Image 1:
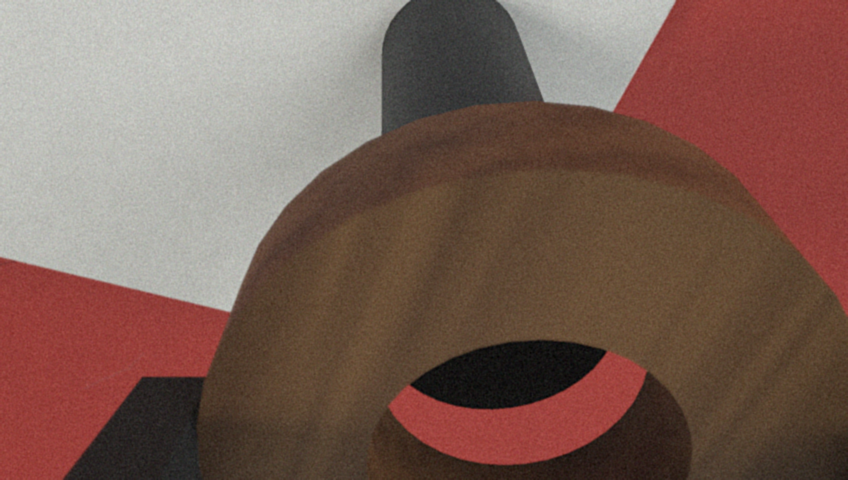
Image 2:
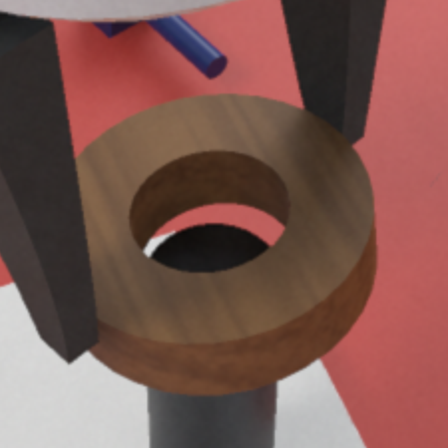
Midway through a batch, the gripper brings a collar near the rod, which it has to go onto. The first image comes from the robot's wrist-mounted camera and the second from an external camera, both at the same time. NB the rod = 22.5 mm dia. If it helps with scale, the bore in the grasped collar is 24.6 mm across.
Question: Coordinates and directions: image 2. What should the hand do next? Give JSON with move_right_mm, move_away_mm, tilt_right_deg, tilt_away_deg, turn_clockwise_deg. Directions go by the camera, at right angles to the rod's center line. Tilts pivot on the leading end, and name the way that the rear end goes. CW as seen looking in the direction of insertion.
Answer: {"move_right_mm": -0.8, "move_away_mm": -0.1, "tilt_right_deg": 6, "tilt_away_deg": -3, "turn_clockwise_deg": 0}
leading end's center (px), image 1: [511, 365]
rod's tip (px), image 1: [499, 329]
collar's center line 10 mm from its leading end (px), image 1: [524, 445]
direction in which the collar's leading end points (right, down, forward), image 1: [0.00, -0.49, 0.87]
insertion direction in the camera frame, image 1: [-0.04, -0.59, 0.81]
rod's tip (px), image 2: [213, 279]
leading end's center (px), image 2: [218, 262]
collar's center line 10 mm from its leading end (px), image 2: [211, 220]
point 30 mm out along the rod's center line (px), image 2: [214, 157]
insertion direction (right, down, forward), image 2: [-0.04, 0.70, 0.71]
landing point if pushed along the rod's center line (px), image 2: [218, 279]
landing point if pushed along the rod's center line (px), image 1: [505, 332]
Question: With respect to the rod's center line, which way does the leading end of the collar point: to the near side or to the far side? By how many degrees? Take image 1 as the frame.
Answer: far side, 7 degrees
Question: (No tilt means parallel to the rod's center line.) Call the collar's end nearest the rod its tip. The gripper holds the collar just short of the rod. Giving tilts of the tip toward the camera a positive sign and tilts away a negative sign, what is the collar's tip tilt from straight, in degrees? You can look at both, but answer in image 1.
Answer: -7°
